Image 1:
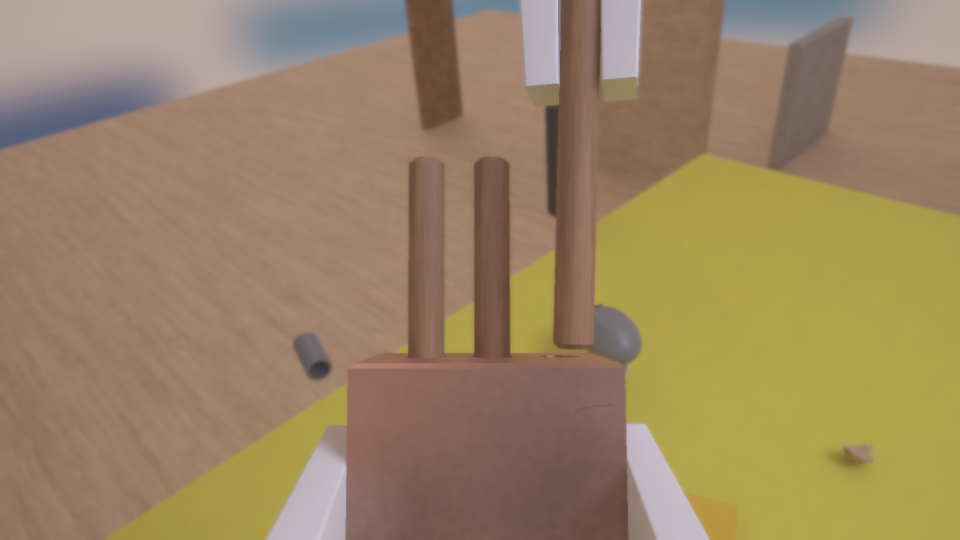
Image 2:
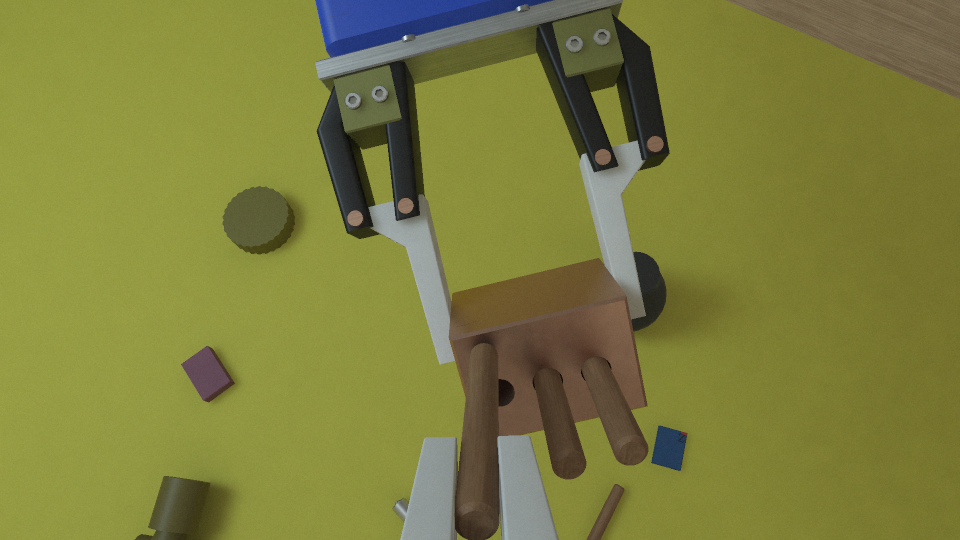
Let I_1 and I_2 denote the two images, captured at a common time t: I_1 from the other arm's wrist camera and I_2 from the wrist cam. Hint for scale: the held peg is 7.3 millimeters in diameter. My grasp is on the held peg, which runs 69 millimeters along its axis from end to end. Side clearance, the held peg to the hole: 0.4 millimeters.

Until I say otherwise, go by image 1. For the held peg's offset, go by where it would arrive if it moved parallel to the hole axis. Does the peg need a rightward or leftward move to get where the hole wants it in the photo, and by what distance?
Leftward, 3 mm
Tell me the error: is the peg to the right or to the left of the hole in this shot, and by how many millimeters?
To the right, 3 millimeters
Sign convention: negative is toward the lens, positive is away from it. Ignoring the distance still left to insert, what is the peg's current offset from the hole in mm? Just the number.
-12
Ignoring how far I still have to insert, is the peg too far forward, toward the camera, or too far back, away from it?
It's too far forward.
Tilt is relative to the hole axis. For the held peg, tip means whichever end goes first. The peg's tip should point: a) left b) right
b
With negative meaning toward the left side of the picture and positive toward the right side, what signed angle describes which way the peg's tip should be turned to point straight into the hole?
+2°
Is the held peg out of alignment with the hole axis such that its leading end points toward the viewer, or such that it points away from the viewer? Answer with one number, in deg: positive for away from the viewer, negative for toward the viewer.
+1
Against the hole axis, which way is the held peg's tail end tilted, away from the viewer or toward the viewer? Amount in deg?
toward, 1°
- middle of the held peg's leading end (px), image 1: (572, 348)
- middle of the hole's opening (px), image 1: (558, 356)
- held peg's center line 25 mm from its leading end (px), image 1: (576, 210)
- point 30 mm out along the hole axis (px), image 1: (557, 207)
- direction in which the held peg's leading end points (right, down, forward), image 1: [-0.03, 1.00, -0.04]
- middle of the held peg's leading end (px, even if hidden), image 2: (484, 354)
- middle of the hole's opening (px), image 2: (499, 393)
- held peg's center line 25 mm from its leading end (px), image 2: (482, 398)
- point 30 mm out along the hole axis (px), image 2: (505, 454)
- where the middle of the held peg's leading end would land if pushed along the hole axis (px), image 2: (484, 351)
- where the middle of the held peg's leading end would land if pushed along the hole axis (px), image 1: (573, 360)
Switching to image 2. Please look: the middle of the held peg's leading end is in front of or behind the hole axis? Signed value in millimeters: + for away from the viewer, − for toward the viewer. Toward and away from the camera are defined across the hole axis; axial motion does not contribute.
-12
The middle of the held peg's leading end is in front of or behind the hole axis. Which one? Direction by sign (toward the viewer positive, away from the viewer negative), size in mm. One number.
+12
